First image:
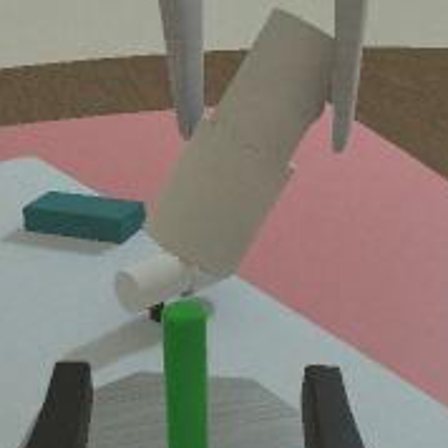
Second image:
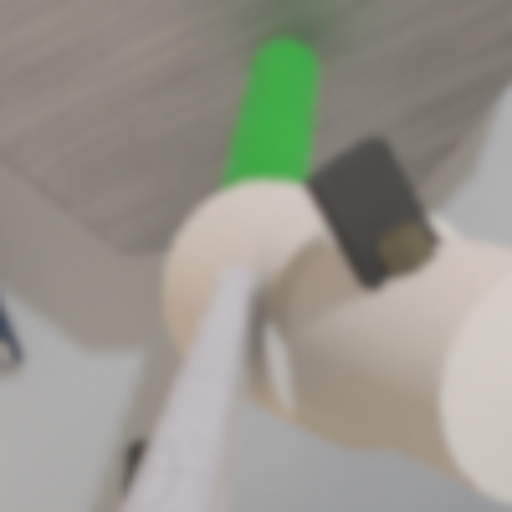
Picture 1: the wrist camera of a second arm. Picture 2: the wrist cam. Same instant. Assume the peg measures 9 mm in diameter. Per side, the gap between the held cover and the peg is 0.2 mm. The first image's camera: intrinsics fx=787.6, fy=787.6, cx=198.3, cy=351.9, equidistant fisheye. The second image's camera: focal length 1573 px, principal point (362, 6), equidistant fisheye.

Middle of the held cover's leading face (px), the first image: (187, 249)
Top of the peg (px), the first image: (183, 309)
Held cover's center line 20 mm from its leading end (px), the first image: (240, 157)
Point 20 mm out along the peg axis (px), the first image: (180, 214)
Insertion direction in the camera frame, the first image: [0.02, 0.85, 0.52]
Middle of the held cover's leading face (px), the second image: (263, 287)
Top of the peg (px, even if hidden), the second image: (257, 226)
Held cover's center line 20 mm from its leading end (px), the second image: (362, 321)
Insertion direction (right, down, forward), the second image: [0.00, -0.25, 0.97]
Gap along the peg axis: 13 mm
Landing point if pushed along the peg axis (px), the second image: (271, 231)
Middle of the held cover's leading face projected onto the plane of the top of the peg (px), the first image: (189, 311)
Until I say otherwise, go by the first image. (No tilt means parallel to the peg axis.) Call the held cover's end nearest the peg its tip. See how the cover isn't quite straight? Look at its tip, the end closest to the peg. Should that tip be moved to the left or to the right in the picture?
Right
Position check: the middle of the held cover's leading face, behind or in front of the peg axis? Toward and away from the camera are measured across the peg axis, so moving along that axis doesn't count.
In front
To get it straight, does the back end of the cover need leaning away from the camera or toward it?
Toward the camera
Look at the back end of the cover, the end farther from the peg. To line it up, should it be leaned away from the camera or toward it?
Toward it
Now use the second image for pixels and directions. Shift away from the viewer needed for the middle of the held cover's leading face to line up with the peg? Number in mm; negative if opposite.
0
